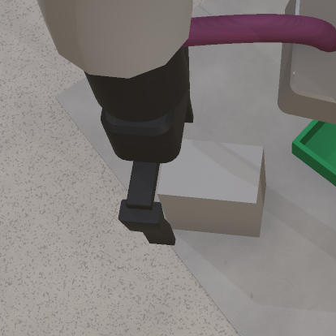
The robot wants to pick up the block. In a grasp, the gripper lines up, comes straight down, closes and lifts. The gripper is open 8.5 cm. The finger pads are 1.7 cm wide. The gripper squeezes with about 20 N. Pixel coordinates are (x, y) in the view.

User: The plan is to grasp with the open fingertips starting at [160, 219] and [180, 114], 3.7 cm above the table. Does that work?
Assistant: Yes
